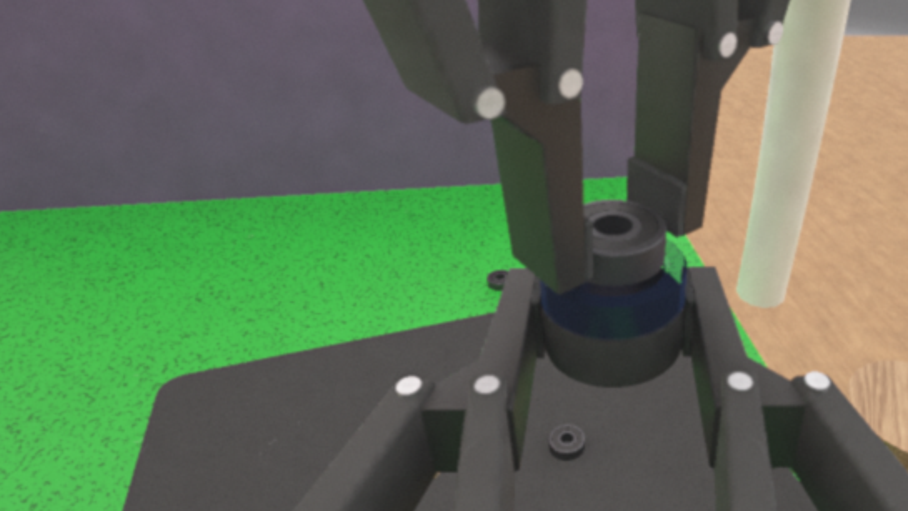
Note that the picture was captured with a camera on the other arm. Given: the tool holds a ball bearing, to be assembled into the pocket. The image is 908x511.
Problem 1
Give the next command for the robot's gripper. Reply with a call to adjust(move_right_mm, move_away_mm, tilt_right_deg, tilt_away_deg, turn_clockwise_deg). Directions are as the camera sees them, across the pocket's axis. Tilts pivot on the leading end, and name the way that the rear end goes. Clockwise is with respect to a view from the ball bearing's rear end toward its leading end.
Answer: adjust(0.0, 0.4, -1, 1, 0)
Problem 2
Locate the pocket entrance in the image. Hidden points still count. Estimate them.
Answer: (613, 262)
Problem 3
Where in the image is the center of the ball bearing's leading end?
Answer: (612, 254)
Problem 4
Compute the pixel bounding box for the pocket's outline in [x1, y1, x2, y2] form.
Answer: [560, 235, 665, 293]
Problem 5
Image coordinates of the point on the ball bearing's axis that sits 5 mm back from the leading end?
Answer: (613, 236)
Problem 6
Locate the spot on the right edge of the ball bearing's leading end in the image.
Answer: (664, 254)
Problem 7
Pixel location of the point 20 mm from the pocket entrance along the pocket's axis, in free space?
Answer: (612, 186)
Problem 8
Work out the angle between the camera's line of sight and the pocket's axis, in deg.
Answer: 57 deg
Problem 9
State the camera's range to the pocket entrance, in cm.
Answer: 14.9 cm
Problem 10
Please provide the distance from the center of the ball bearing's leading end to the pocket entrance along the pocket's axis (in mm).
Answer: 2 mm
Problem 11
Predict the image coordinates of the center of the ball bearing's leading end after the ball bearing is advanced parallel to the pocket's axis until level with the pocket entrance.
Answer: (612, 263)
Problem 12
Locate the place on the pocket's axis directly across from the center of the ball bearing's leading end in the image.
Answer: (612, 253)
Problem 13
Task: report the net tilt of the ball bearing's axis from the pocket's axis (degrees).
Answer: 1 deg
